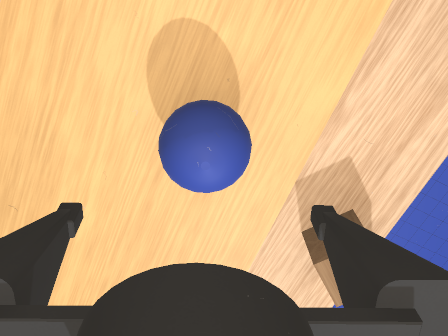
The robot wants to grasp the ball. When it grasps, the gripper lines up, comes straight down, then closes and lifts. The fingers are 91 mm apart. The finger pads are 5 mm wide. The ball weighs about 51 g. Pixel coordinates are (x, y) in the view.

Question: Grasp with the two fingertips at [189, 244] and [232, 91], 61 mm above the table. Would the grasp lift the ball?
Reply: No
